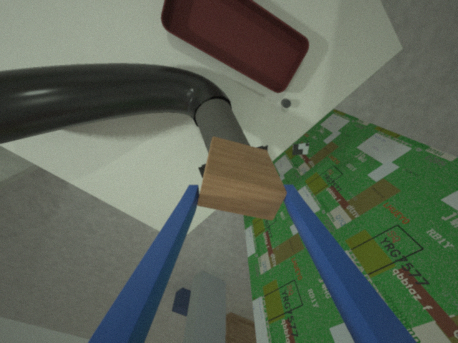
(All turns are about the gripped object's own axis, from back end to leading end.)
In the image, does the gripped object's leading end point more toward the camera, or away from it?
Away
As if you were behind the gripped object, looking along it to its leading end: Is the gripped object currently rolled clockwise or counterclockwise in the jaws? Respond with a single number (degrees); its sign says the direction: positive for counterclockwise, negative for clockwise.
-15.9
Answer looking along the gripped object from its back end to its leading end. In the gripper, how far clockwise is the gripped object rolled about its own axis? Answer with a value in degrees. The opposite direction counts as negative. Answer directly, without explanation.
15.9
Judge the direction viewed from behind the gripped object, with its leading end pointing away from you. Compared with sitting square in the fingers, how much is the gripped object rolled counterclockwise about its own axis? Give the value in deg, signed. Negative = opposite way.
-15.9
